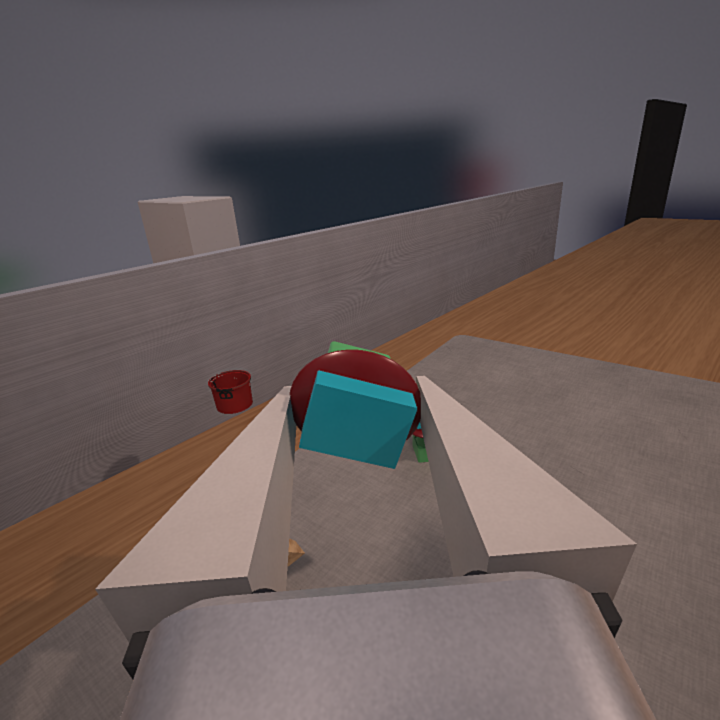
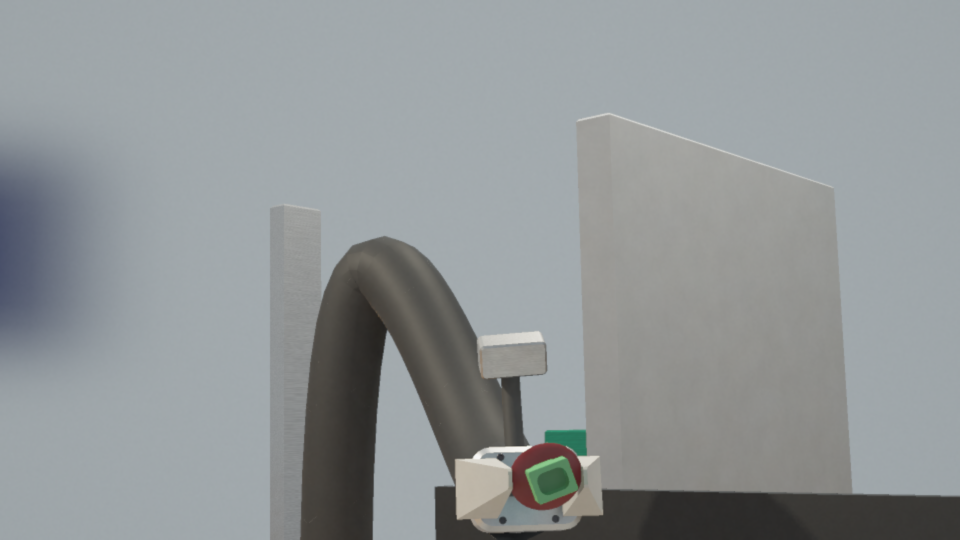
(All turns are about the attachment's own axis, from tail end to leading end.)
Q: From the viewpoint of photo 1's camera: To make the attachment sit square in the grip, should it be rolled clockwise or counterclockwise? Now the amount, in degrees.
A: Counterclockwise, 19°

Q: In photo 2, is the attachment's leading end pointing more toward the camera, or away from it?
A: Toward
